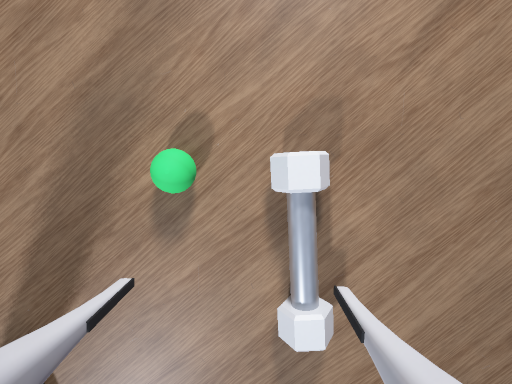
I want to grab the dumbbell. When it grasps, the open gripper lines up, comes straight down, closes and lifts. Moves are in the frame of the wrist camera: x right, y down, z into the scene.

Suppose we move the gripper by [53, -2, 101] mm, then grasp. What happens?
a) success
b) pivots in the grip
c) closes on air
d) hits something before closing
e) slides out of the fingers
a
